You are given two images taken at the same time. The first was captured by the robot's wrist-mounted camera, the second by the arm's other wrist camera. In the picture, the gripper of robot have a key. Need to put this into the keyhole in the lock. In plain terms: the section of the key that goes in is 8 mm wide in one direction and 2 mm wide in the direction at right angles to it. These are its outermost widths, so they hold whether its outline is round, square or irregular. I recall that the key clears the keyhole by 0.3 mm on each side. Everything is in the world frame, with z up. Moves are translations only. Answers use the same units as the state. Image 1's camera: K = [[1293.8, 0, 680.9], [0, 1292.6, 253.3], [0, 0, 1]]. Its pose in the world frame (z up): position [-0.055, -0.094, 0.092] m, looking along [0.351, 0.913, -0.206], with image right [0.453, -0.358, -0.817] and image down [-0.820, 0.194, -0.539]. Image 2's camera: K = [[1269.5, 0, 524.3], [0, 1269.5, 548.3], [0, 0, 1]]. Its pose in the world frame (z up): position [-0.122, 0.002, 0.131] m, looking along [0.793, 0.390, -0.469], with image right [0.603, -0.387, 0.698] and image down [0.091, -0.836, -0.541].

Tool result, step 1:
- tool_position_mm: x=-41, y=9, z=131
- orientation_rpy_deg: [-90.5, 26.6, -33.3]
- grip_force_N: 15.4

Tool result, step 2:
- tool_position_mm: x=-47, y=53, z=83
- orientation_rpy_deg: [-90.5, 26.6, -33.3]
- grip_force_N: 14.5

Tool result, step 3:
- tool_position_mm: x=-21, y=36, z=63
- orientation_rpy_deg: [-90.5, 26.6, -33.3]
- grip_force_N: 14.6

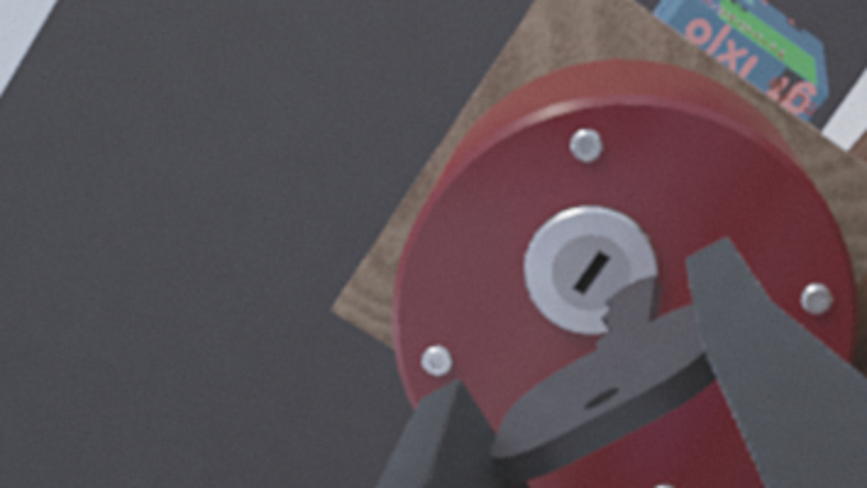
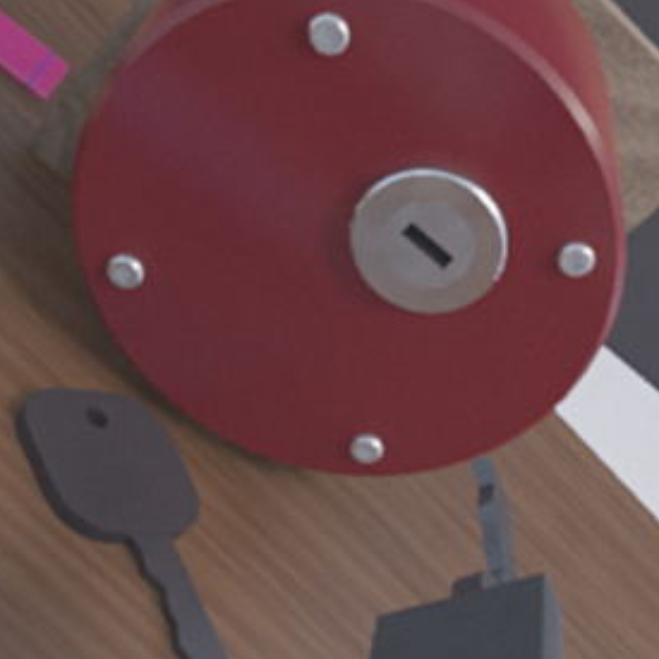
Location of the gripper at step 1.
x=-41, y=9, z=131
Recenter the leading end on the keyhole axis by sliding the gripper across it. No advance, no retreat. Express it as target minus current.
x=-11, y=7, z=-1
